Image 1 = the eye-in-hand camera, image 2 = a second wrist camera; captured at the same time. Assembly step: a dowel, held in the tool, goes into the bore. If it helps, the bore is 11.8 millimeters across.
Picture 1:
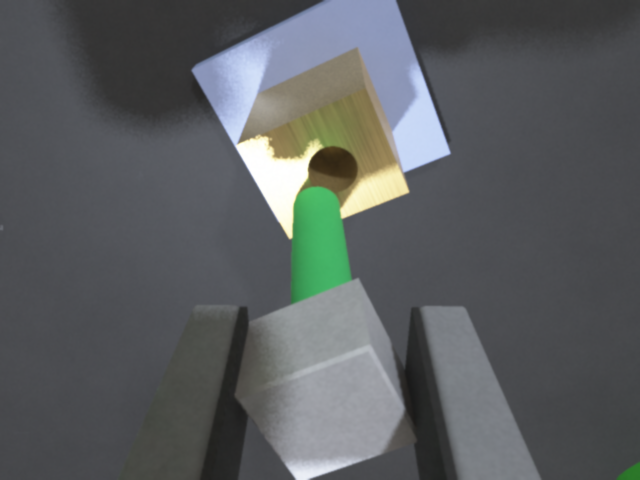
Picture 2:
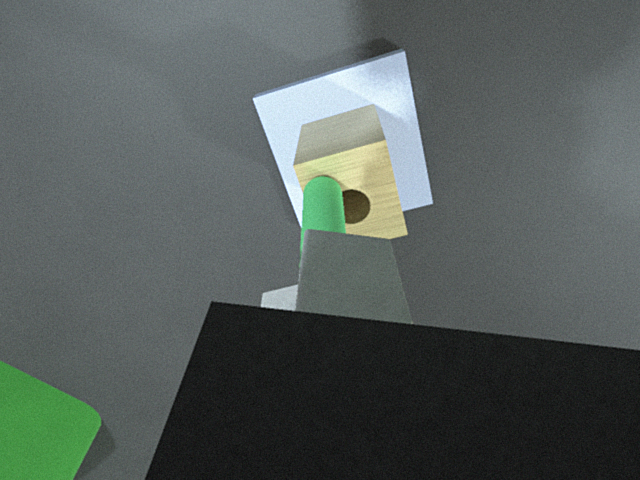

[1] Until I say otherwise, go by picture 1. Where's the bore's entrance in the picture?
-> (332, 170)

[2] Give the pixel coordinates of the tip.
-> (316, 208)

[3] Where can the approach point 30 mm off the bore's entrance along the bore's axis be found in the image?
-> (333, 237)

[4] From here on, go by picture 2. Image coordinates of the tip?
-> (322, 194)

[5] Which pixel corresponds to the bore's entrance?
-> (351, 207)

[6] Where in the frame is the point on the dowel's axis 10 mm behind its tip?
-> (322, 211)

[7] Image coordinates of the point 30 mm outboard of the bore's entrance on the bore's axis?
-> (355, 263)

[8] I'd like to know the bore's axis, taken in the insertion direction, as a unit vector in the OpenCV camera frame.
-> [0.02, -0.52, 0.85]

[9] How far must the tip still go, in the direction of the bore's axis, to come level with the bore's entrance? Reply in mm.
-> 2 mm

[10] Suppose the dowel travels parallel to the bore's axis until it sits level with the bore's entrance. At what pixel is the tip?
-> (322, 191)

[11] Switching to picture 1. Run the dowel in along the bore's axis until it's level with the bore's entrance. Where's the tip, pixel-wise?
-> (316, 205)

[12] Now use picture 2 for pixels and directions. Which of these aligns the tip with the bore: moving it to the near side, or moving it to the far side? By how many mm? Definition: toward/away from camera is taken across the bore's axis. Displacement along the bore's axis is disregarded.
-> far side, 5 mm

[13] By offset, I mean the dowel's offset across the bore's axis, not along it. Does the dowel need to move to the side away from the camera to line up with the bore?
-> Yes

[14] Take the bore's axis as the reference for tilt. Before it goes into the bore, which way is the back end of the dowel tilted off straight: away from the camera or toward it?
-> The back end is tilted 3° away from the camera.

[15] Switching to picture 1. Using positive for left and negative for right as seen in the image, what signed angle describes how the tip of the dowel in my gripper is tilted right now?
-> 3°
